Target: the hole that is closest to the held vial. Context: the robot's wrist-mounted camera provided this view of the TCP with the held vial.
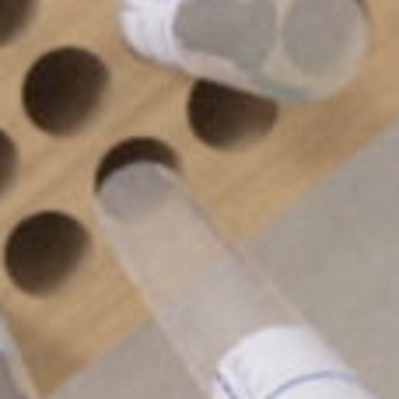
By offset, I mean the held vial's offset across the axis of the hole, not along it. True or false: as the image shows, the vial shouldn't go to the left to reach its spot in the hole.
True
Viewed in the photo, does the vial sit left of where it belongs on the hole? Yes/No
Yes
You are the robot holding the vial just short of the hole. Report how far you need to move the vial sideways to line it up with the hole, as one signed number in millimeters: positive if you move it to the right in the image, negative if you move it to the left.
+3 mm
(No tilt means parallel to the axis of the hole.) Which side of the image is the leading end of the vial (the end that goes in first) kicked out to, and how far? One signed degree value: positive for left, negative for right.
3°
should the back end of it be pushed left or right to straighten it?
left
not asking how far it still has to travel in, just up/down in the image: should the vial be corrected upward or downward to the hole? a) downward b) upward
b
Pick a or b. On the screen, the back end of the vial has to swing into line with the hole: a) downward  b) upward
b
